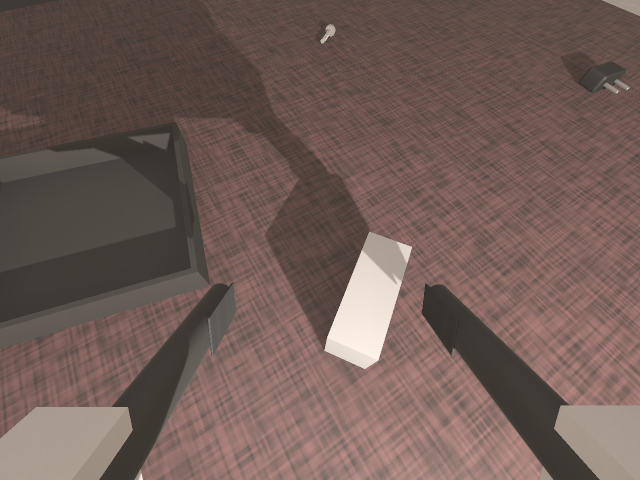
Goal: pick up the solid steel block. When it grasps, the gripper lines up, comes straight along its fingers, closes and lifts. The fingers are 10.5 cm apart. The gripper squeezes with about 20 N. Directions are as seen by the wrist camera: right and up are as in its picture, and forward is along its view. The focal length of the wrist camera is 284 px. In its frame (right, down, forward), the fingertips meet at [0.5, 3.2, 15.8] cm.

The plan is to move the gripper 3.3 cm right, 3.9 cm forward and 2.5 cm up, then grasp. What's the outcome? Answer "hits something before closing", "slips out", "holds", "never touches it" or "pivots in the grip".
pivots in the grip

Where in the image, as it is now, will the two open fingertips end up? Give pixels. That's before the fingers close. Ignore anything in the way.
[299, 249] and [450, 250]

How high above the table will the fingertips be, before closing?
4.4 cm
